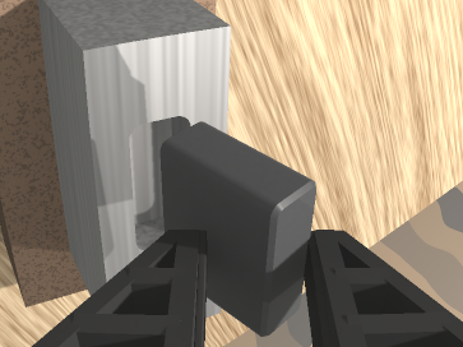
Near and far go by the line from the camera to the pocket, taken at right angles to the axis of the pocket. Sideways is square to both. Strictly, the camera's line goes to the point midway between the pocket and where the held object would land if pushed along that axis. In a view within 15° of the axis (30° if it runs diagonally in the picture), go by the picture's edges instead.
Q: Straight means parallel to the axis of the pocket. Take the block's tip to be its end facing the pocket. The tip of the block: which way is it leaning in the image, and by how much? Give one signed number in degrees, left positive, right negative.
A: 17°
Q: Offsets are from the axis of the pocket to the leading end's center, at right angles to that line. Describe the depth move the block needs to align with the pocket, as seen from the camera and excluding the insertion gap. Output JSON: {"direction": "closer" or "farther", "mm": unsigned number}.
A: {"direction": "farther", "mm": 8.6}
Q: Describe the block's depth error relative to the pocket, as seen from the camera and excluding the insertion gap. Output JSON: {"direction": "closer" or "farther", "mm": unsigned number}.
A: {"direction": "closer", "mm": 8.6}
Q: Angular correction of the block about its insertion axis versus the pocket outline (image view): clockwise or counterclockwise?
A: clockwise
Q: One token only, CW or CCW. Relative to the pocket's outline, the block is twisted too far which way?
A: CCW
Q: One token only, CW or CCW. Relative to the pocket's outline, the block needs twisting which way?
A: CW
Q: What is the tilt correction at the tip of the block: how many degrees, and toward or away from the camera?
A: 11° away from the camera
